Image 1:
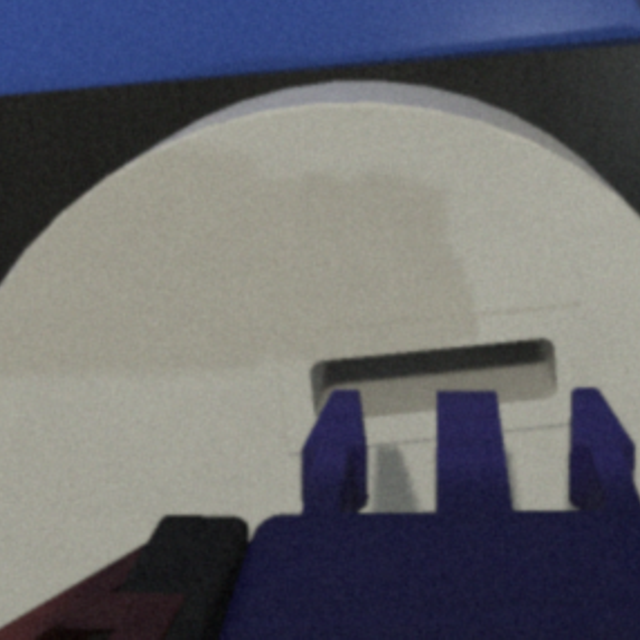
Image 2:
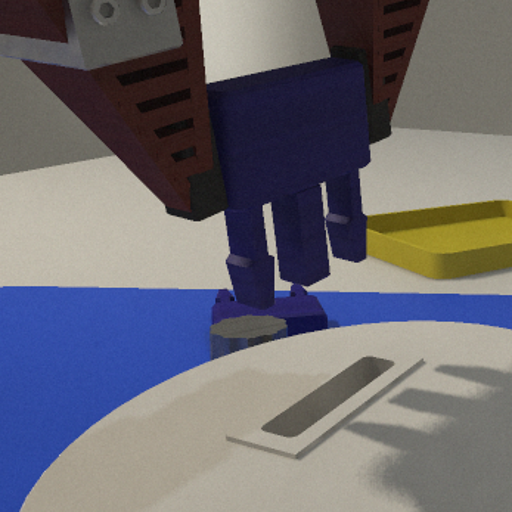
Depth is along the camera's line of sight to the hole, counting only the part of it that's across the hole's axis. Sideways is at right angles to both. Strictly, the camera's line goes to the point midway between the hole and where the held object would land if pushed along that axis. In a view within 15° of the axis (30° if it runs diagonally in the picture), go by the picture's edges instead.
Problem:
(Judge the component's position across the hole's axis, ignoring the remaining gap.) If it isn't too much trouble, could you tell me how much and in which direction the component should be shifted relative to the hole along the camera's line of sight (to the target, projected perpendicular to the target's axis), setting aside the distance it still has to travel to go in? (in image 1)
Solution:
7.4 mm away from the camera
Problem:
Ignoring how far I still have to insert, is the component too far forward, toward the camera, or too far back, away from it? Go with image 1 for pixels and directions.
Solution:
It's too far forward.
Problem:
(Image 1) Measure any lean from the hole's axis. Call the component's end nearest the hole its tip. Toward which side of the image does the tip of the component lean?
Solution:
Right
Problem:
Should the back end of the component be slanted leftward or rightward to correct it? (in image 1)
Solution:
It should be slanted rightward.
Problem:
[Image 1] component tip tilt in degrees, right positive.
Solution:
2
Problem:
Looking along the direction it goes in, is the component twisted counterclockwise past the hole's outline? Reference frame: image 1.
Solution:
No.
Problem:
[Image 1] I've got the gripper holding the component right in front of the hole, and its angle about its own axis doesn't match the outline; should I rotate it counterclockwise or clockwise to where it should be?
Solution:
Rotate it 5° counterclockwise.
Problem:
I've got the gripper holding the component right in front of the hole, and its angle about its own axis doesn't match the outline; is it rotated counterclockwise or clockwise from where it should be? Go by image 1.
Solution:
It's rotated 5° clockwise from where it should be.
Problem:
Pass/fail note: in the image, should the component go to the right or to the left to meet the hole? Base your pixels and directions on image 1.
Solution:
To the left
